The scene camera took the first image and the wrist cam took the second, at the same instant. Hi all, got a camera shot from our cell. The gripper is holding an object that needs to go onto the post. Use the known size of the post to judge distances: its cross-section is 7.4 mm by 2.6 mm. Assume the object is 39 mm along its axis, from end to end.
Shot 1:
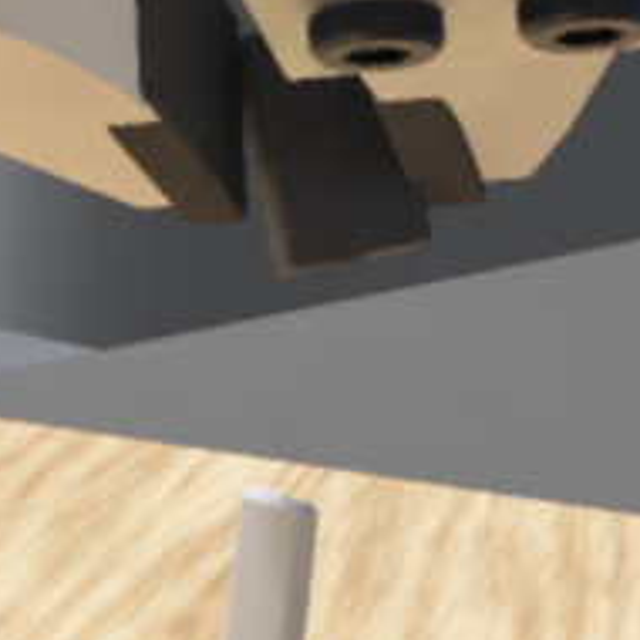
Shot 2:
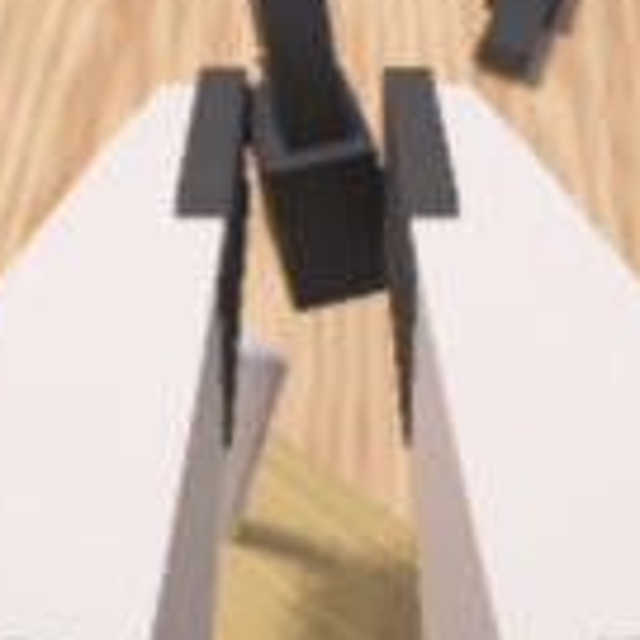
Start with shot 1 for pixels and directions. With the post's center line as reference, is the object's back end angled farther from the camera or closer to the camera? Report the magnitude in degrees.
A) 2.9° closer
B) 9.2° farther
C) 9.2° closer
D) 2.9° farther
B
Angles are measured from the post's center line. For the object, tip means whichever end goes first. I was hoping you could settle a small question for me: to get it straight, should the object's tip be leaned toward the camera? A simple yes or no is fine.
No
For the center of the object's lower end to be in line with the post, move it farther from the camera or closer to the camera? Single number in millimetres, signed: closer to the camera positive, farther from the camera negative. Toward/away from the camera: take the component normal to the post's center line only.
-3
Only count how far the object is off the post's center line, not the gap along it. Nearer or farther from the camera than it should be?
nearer
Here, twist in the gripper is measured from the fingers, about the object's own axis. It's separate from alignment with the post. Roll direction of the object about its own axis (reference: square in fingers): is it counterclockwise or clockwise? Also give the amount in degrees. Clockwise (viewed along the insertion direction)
Counterclockwise, 12.0°
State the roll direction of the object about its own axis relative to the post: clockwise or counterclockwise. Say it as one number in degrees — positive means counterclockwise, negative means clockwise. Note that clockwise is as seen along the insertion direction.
-42.2
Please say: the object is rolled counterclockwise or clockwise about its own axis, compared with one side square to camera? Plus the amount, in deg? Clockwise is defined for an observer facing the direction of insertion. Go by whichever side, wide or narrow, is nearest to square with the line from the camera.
Counterclockwise, 6.0°
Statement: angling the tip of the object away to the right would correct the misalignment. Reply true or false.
false
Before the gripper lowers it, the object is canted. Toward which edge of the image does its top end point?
Left
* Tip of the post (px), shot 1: (280, 494)
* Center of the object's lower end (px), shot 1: (352, 259)
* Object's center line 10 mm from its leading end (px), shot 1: (324, 128)
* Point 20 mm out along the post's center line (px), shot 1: (309, 238)
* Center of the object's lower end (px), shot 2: (329, 257)
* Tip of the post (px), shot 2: (260, 348)
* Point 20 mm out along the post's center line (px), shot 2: (294, 226)
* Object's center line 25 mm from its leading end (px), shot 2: (293, 46)
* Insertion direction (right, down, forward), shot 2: [-0.20, 0.73, 0.65]
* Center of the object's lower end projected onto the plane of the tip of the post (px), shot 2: (293, 373)
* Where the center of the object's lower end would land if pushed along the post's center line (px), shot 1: (324, 509)
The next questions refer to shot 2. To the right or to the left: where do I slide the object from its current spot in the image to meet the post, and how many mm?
To the left, 4 mm
